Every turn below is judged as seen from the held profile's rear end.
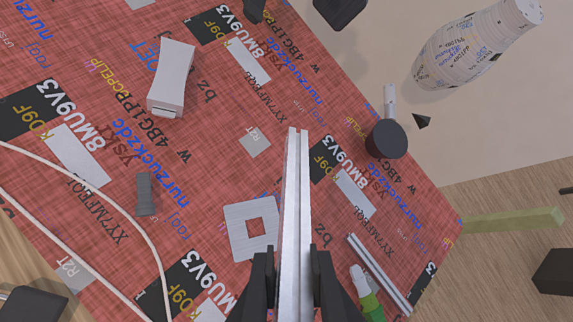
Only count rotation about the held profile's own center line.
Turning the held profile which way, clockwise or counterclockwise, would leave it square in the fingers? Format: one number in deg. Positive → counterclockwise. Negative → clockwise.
15
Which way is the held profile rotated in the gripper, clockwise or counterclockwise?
clockwise
